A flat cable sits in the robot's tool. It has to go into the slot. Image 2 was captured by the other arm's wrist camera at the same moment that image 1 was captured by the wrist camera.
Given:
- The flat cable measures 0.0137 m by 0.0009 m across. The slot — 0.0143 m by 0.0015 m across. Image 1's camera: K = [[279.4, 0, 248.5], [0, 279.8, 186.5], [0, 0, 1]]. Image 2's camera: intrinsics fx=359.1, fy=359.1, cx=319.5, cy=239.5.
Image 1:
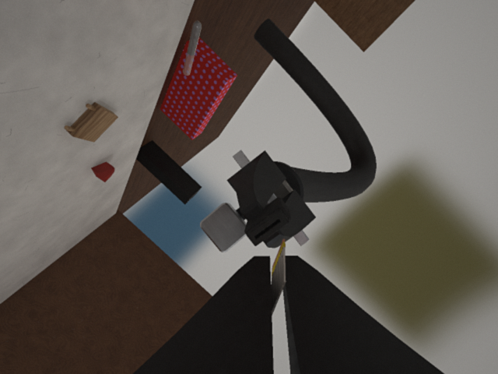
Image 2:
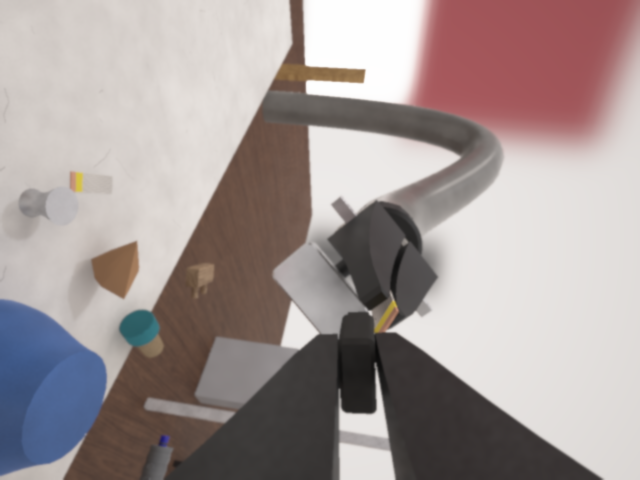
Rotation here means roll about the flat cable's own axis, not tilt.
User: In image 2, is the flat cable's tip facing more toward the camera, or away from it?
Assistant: Toward

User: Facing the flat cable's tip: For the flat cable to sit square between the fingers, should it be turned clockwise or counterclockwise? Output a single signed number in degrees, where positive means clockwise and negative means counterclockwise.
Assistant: 22

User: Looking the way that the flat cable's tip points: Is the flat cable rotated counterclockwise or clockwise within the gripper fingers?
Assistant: Clockwise

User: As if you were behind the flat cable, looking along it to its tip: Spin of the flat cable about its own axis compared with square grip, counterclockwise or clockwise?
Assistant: Clockwise

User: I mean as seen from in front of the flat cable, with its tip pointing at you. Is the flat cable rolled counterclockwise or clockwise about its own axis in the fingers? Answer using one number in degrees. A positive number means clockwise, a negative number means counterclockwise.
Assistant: -22
